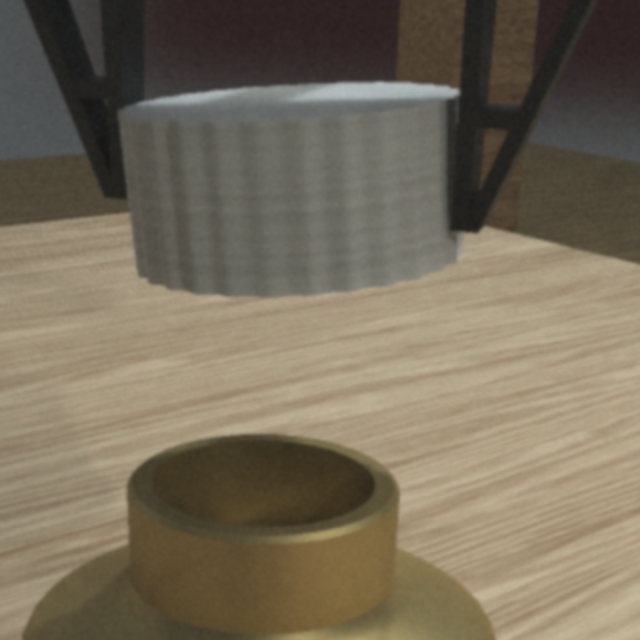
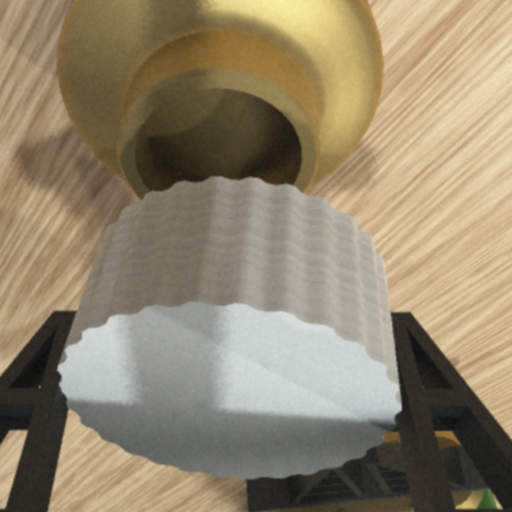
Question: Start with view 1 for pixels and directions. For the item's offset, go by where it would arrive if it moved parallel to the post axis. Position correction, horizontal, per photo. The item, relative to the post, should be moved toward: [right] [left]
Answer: Left
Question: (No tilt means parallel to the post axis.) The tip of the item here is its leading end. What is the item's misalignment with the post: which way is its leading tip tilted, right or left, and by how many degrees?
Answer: Right, 5 degrees
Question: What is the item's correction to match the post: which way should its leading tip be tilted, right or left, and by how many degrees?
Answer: Left, 5 degrees
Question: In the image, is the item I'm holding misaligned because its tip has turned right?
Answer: Yes
